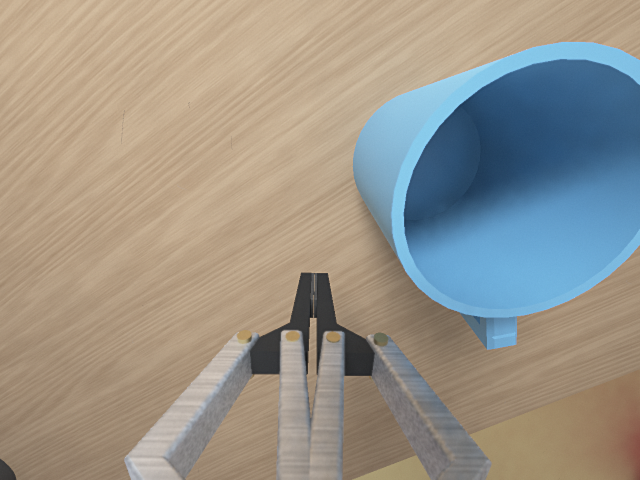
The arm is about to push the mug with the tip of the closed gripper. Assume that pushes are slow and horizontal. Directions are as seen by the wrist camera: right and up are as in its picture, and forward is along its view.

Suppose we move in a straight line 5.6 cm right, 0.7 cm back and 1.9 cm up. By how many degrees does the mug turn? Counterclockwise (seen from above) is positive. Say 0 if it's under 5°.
29
